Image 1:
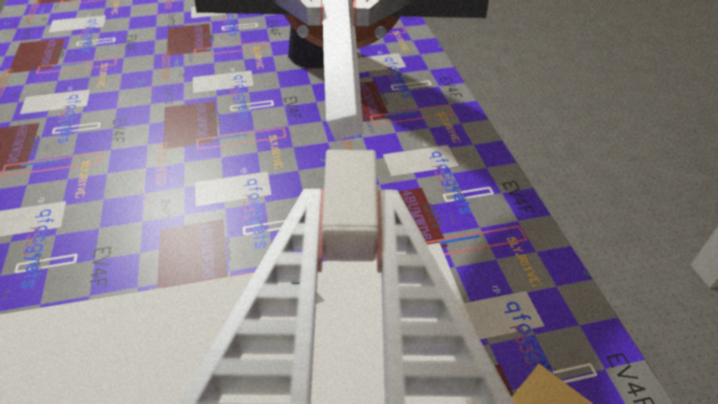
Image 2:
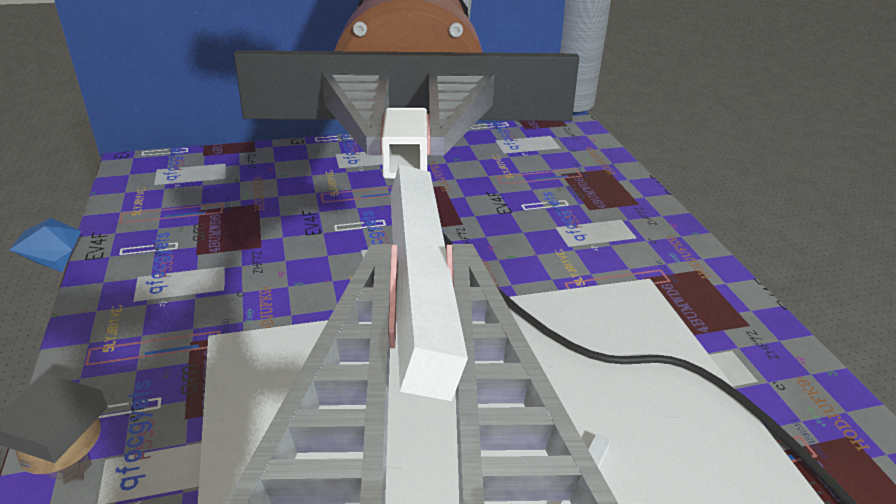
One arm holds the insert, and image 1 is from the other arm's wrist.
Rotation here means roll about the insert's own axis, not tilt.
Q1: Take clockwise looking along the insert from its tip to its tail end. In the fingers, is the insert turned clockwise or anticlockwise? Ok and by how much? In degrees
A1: 16.2 deg anticlockwise
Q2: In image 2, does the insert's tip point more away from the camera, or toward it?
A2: away
